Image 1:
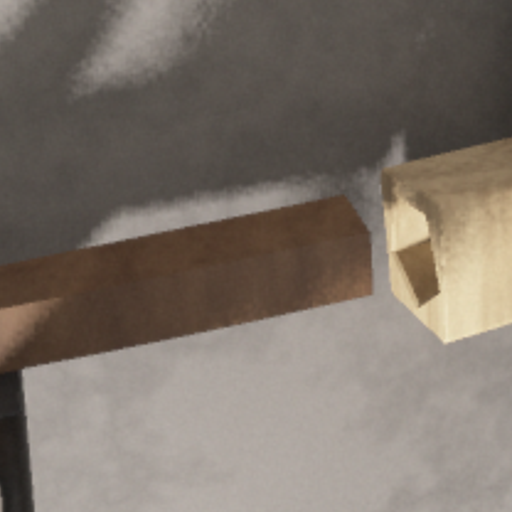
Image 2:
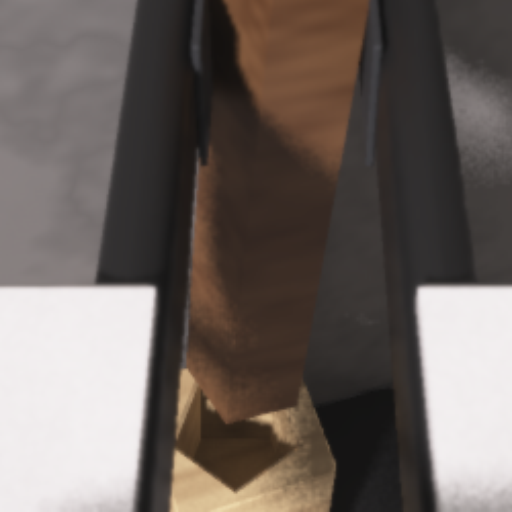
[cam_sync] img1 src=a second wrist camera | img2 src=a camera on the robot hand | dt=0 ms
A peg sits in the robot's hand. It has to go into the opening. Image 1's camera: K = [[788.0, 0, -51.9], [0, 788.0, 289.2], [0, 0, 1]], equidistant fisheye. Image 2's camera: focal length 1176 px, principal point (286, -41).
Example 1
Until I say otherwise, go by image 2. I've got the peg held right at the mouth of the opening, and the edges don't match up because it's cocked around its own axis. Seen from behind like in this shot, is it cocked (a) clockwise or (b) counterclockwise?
a

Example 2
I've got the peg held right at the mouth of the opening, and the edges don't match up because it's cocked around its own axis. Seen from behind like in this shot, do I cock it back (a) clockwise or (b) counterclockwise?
b

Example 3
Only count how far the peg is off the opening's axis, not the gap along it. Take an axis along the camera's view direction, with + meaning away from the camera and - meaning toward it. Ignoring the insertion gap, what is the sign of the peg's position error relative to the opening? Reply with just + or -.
+

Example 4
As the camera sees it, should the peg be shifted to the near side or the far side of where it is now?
the near side

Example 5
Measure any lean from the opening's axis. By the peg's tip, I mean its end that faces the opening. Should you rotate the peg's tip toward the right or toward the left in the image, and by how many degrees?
Toward the right, 2.6°

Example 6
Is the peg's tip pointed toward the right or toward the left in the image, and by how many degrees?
Toward the left, 2.6°

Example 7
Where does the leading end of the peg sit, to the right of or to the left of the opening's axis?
Right

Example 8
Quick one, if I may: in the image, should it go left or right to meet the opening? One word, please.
left
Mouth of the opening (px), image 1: (412, 252)
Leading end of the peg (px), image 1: (354, 248)
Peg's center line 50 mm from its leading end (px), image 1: (77, 306)
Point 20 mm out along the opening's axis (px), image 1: (310, 279)
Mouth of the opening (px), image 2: (236, 424)
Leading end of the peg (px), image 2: (247, 370)
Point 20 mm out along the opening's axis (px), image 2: (239, 354)
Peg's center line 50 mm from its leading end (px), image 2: (273, 156)
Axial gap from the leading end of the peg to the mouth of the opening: 10.2 mm
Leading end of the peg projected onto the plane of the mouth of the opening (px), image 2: (246, 404)
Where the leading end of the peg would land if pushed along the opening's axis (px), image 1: (405, 235)
